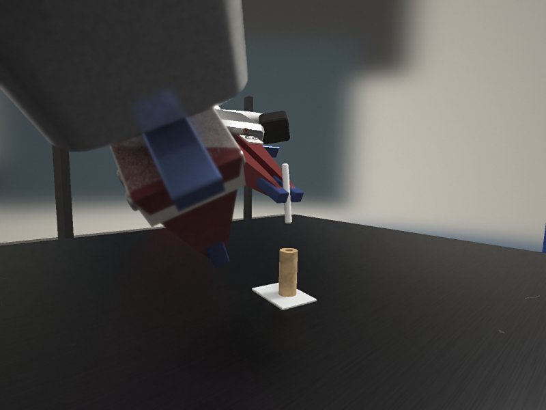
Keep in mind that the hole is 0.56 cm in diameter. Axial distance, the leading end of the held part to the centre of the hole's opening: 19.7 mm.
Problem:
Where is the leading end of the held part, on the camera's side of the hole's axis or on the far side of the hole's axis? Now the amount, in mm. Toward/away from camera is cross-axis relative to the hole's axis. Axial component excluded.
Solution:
Unclear from this view: probably between 1.0 mm to the camera's side and 12.0 mm to the far side. I'd look again from closer, or from another side.
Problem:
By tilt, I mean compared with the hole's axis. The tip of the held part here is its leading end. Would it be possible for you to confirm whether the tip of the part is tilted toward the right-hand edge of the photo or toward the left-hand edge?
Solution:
It is tilted toward the right-hand edge.
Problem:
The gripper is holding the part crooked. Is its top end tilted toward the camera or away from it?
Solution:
away
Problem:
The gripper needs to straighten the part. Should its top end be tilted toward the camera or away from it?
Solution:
toward
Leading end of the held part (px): (288, 223)
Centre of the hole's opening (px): (288, 249)
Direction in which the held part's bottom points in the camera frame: [0.06, 1.00, -0.01]
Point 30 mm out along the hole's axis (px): (289, 209)
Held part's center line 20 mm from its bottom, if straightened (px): (289, 196)
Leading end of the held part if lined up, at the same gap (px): (289, 223)
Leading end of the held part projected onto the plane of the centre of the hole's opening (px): (287, 249)
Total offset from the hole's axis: 1.7 mm
